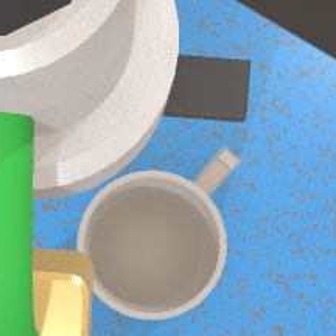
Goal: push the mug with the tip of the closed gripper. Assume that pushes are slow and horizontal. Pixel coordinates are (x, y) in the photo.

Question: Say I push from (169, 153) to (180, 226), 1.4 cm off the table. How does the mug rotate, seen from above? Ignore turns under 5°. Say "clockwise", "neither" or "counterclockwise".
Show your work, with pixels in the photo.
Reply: In the photo, it goes mostly down.
The center of mass is at (154, 240).
The push's line passes right of the center of mass.
Pushing down, right of the center of mass, turns it clockwise.
Answer: clockwise
